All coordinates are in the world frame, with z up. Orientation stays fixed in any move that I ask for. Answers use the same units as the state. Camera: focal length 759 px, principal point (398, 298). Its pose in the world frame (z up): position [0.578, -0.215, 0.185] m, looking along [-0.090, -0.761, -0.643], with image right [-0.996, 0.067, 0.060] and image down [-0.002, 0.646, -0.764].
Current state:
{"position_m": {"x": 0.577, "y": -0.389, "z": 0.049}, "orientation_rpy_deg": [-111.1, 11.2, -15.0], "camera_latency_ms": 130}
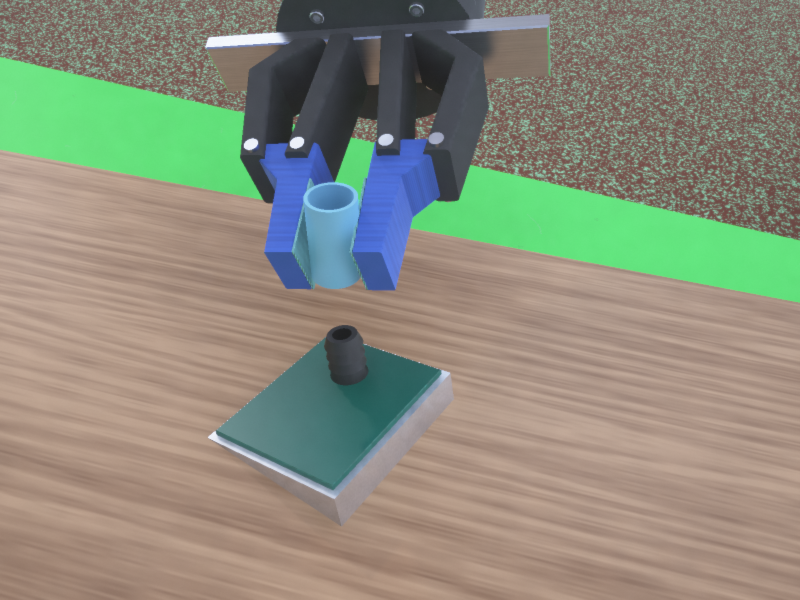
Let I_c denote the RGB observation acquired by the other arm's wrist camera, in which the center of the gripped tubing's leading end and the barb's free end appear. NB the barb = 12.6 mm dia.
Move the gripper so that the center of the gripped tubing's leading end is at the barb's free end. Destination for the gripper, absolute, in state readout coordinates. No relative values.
{"x": 0.575, "y": -0.384, "z": 0.029}
